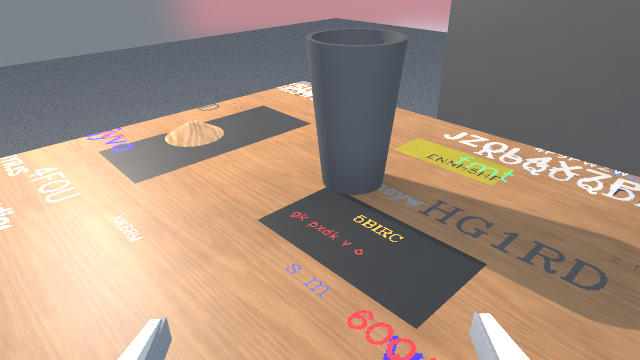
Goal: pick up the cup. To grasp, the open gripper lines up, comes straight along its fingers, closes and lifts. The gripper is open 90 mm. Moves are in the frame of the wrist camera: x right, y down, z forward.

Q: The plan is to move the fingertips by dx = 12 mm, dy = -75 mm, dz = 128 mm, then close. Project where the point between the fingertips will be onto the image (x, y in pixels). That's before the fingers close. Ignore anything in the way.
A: (340, 127)

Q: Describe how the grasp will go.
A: The fingers miss it, and close on air.
